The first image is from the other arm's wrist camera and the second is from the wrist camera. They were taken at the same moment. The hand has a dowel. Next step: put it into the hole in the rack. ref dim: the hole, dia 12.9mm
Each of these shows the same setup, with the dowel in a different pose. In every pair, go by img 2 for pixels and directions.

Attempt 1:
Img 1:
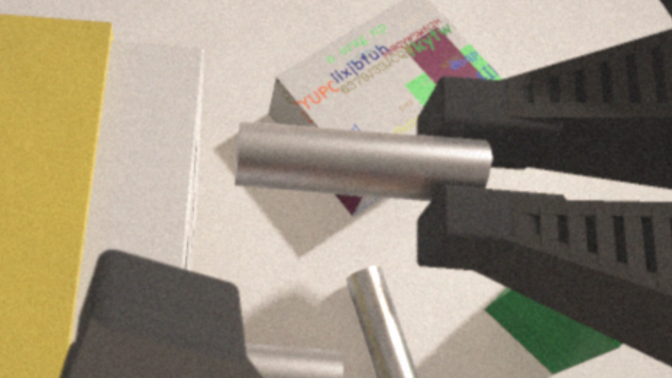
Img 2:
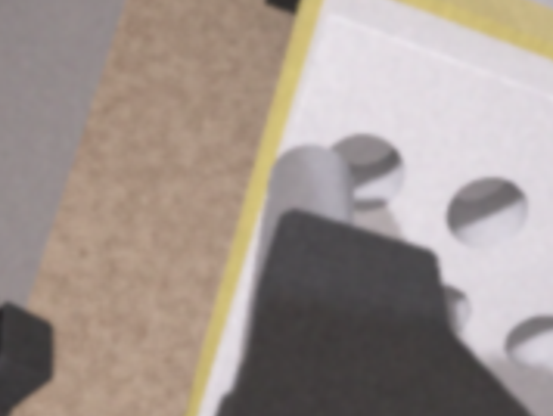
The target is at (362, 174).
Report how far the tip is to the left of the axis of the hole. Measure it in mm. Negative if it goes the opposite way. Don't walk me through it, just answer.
7.4
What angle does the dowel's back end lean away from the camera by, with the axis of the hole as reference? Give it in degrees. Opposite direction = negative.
0.0
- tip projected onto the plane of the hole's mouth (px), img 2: (313, 158)
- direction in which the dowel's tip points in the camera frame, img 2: [-0.01, -0.66, 0.75]

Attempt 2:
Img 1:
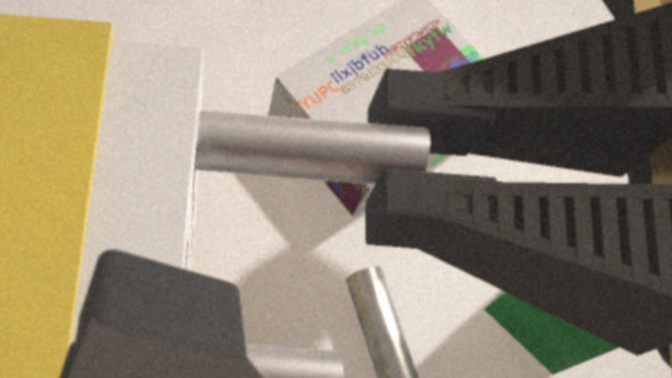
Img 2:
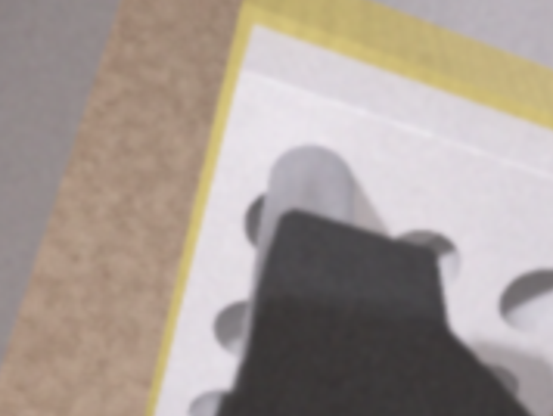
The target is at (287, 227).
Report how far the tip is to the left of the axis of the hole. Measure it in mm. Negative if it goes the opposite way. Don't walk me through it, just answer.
-2.7
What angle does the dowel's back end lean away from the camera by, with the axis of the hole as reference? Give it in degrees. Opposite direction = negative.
0.0
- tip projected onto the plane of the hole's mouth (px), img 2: (311, 184)
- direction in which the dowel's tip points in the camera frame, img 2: [-0.01, -0.66, 0.75]
